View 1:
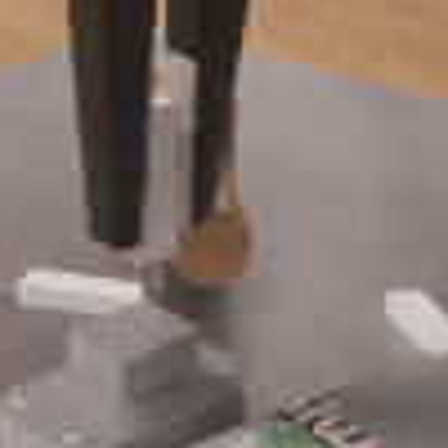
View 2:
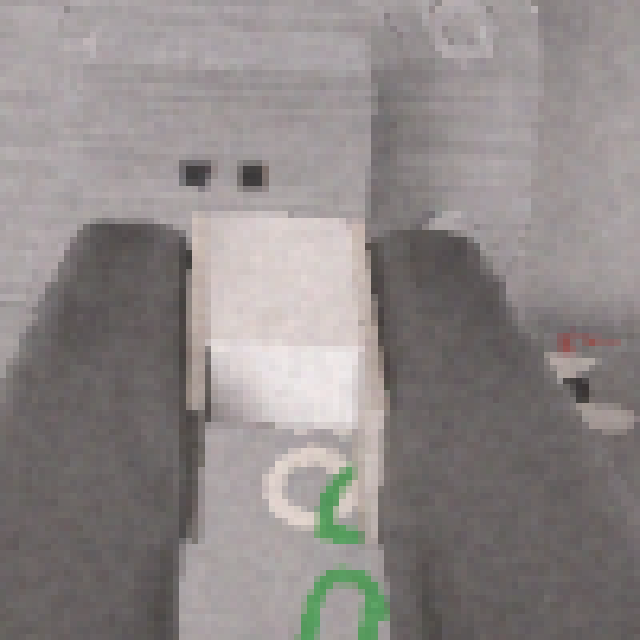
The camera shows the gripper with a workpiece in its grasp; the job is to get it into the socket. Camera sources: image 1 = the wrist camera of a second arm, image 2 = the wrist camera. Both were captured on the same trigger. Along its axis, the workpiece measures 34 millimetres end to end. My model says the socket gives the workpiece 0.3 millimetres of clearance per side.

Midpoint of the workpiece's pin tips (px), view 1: (152, 295)
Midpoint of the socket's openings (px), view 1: (135, 329)
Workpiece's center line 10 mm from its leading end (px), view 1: (151, 241)
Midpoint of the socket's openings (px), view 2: (224, 176)
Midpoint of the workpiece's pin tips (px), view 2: (272, 221)
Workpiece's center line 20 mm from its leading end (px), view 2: (278, 311)
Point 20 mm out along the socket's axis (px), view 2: (224, 281)
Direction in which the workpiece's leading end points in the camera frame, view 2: [-0.01, -0.32, 0.95]
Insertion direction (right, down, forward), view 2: [-0.01, -0.38, 0.93]
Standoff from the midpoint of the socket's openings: 5.9 mm
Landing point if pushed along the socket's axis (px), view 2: (271, 192)
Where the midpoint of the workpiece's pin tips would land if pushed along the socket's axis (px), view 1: (151, 326)
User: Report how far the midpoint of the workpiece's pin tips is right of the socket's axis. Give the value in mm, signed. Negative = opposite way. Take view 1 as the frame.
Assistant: 2.8
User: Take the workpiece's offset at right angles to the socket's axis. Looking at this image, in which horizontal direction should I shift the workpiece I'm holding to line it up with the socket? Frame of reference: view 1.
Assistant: To the left.
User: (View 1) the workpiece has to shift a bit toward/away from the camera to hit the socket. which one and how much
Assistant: toward, 1.3 mm
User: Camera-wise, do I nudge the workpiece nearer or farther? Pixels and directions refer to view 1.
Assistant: nearer
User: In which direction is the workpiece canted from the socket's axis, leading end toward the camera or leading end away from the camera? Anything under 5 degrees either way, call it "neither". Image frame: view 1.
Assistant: neither
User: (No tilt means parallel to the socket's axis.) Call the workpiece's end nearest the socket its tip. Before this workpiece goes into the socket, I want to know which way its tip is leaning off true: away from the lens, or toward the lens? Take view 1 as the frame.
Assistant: Toward the lens
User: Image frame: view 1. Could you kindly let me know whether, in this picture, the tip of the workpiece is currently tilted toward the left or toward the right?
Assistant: The tip is tilted toward the right.
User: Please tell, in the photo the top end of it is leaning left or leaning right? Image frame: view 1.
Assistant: left
